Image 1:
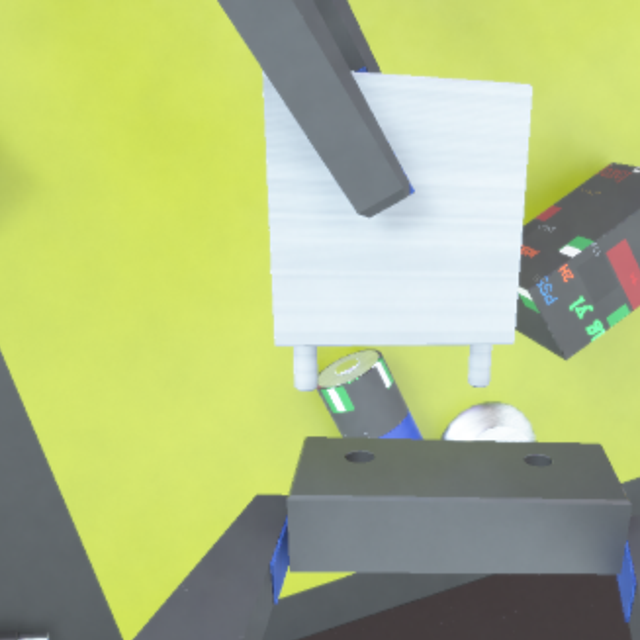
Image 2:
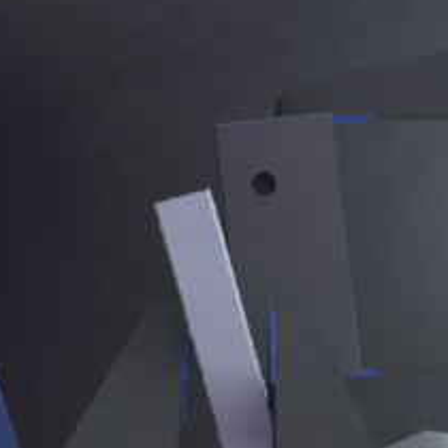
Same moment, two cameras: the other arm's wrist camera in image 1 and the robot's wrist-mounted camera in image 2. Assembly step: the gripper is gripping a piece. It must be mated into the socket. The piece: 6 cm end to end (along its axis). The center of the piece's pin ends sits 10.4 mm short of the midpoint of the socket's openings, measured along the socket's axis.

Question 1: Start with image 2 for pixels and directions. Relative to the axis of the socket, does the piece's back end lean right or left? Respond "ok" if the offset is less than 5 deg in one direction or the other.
ok
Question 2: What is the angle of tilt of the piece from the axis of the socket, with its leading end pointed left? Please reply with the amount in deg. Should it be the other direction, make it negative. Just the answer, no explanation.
0
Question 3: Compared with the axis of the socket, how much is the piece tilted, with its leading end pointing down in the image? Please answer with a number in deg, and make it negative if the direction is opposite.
0
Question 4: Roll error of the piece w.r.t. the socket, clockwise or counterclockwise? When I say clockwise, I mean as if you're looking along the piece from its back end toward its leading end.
Counterclockwise
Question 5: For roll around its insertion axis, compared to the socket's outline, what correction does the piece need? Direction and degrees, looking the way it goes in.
Clockwise 9°
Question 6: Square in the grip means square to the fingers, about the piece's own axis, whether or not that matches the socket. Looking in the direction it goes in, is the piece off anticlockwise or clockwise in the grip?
anticlockwise
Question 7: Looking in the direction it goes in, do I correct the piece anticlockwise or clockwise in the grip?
clockwise
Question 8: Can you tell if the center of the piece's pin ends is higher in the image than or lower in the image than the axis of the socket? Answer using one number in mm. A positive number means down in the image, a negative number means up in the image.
13
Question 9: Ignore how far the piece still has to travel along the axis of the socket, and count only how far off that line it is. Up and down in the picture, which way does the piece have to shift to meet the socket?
Up
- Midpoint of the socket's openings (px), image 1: (450, 458)
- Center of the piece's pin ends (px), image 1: (394, 386)
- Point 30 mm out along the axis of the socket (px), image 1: (456, 314)
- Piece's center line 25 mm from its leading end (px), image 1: (396, 268)
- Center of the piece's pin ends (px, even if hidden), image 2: (223, 315)
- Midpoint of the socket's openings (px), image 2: (272, 259)
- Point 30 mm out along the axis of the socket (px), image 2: (278, 258)
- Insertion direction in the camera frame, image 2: [-0.07, -0.02, 1.00]
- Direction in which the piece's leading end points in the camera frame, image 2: [-0.07, -0.02, 1.00]
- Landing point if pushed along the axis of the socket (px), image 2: (224, 313)
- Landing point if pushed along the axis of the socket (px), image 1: (394, 432)
